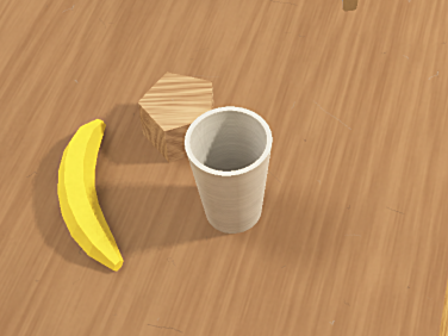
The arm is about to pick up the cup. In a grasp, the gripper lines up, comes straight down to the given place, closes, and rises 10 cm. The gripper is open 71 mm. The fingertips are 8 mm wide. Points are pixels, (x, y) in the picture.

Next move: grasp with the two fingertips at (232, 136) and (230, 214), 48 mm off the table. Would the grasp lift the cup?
Yes
